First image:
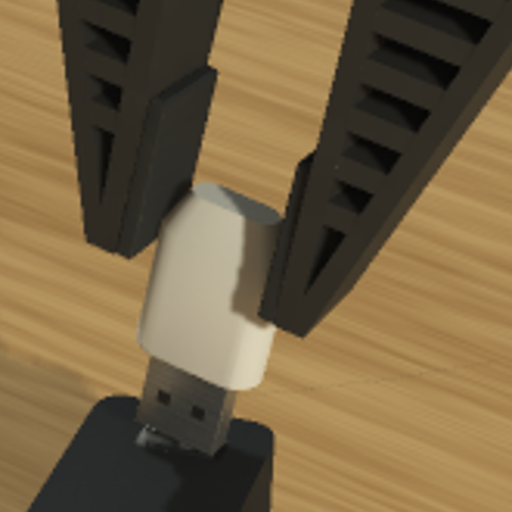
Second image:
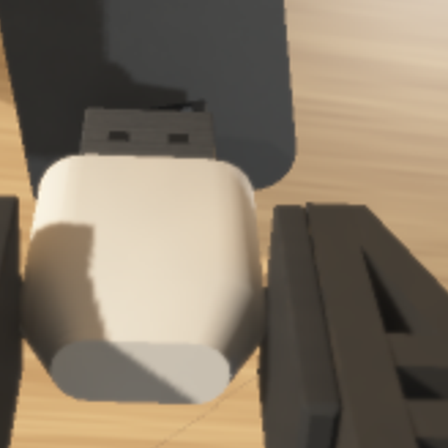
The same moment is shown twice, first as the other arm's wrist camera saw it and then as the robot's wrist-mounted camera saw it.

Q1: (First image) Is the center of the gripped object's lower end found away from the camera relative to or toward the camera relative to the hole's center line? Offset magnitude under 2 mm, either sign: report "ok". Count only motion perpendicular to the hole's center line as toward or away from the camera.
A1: ok

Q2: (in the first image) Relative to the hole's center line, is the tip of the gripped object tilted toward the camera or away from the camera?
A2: Toward

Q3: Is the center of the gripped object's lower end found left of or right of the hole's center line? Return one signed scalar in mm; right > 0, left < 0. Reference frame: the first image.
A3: 0

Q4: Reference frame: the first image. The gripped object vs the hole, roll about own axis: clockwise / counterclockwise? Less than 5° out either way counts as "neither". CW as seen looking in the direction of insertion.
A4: Clockwise

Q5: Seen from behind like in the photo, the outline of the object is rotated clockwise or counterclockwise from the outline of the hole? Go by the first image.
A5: clockwise

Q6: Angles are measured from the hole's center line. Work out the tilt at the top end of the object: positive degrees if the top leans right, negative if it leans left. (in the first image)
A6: +10°
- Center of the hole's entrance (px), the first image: [182, 442]
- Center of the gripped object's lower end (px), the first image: [179, 432]
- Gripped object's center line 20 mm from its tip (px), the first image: [210, 309]
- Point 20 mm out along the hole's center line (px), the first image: [186, 321]
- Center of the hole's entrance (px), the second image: [146, 133]
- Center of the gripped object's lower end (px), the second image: [149, 130]
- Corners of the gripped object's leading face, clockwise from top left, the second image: [85, 106], [213, 111], [211, 153], [85, 149]
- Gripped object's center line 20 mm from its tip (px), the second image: [145, 245]
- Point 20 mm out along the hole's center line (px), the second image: [179, 222]
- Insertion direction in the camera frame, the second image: [-0.15, -0.43, 0.89]
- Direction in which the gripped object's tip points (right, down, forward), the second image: [0.00, -0.53, 0.85]
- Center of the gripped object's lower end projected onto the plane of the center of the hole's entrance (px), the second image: [145, 120]
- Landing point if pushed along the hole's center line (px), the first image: [179, 448]

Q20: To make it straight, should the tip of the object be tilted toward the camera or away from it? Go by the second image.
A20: The tip should be tilted 3° away from the camera.
